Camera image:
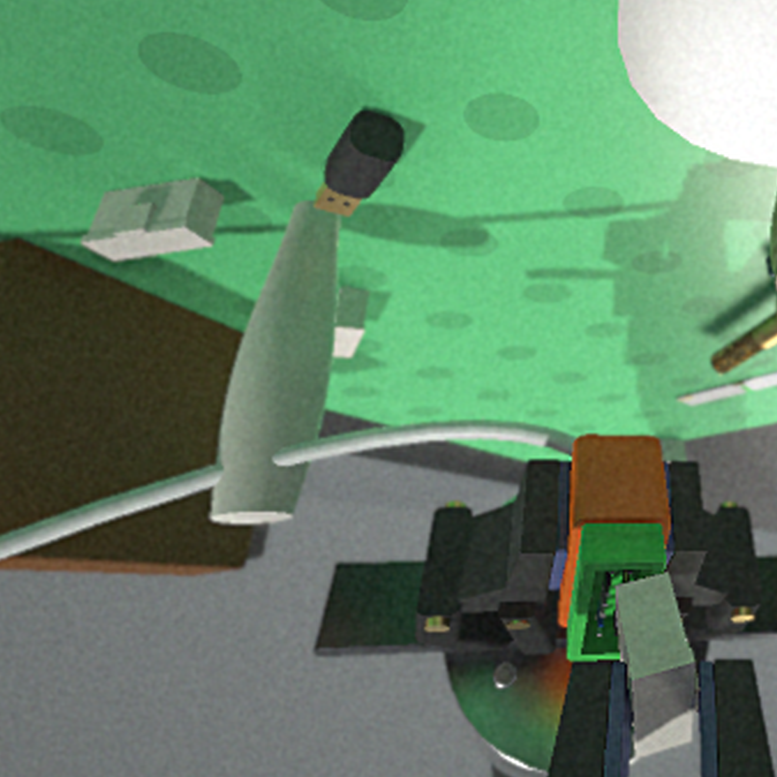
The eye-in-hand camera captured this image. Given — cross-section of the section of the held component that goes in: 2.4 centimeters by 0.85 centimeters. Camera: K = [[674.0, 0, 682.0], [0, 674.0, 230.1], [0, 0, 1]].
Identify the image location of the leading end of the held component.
(643, 618)
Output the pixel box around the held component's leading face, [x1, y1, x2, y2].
[614, 570, 668, 661]
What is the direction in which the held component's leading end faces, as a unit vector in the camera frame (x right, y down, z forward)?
[-0.27, -0.52, 0.81]
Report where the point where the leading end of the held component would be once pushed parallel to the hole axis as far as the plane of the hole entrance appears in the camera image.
(642, 612)
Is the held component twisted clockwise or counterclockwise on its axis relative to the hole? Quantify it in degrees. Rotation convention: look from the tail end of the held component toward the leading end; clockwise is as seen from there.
9.5 deg counterclockwise
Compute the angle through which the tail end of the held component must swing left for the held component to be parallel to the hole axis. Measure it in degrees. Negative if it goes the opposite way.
8.0
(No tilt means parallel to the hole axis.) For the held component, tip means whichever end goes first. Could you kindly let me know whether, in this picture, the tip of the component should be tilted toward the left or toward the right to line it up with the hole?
The tip should be tilted toward the right.
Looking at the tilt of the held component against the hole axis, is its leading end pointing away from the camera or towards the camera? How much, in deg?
1.2 deg towards
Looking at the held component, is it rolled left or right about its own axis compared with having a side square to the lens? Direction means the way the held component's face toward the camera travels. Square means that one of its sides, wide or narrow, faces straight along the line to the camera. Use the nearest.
right
